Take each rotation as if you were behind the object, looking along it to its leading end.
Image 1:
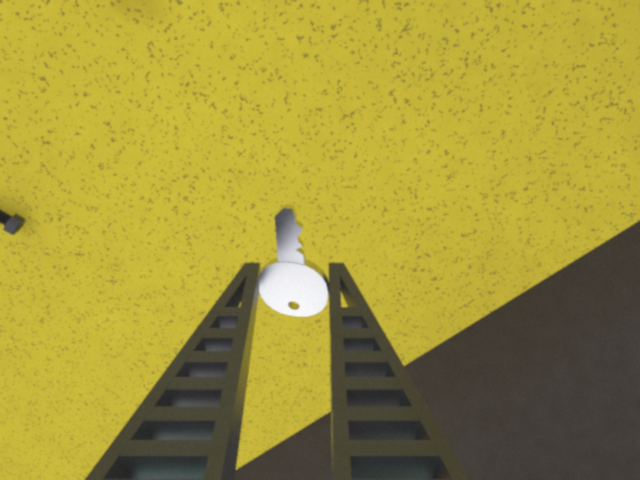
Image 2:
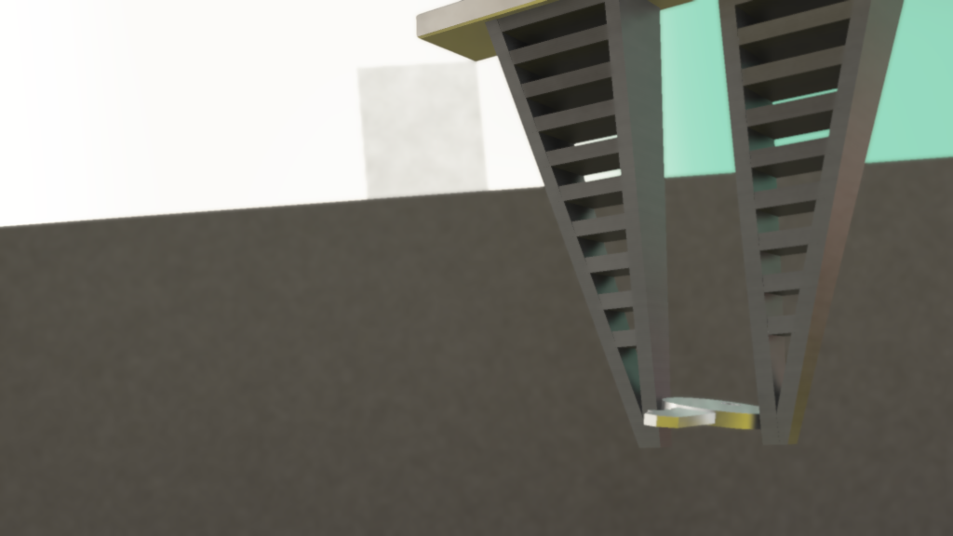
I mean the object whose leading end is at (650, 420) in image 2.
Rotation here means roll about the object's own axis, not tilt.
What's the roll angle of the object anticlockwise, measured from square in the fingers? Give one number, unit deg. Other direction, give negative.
11
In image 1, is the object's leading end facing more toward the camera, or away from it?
toward
